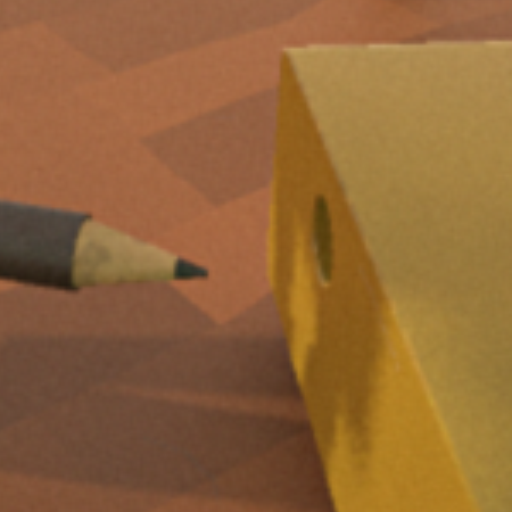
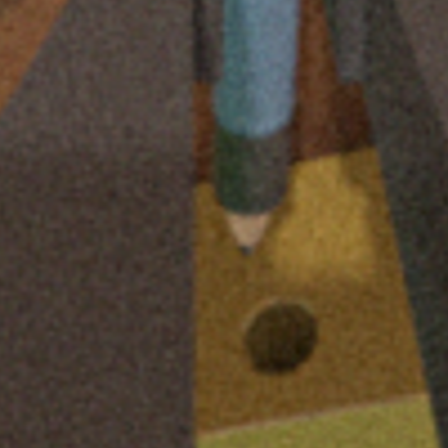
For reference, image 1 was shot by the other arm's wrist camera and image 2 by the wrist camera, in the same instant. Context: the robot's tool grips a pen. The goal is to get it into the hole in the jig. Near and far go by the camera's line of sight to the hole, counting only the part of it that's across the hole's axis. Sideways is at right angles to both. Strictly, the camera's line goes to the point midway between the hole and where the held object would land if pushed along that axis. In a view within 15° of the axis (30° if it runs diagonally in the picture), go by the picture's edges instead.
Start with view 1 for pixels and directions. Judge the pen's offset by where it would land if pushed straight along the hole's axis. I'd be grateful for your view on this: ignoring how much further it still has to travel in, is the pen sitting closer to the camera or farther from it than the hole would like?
farther
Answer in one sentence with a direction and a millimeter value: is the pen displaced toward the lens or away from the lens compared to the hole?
It is displaced 2.1 mm away from the lens.
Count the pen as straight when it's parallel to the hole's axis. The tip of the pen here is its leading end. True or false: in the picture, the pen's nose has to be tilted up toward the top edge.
True
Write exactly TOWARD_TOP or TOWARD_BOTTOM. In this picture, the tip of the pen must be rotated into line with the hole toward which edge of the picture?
TOWARD_TOP
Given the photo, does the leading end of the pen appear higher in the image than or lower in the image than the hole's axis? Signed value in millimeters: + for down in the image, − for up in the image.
2.7
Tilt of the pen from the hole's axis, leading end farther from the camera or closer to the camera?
closer
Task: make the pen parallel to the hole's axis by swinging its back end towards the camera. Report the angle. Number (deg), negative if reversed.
16
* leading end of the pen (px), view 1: (207, 273)
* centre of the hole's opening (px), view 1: (322, 239)
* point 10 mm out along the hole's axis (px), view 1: (222, 244)
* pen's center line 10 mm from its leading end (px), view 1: (110, 257)
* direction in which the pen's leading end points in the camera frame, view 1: [0.98, 0.14, -0.13]
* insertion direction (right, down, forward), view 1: [0.99, -0.03, 0.16]
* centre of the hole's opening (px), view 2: (279, 336)
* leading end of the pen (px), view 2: (246, 252)
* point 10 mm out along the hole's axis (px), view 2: (250, 287)
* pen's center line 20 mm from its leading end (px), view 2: (250, 142)
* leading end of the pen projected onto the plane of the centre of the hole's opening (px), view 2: (278, 307)
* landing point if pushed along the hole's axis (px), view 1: (319, 267)
